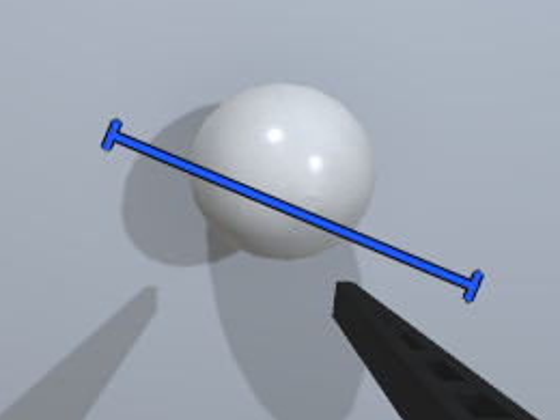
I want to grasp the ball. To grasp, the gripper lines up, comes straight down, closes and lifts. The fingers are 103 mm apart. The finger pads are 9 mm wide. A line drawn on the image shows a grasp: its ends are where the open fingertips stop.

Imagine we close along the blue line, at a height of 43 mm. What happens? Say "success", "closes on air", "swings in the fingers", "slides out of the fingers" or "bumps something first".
slides out of the fingers
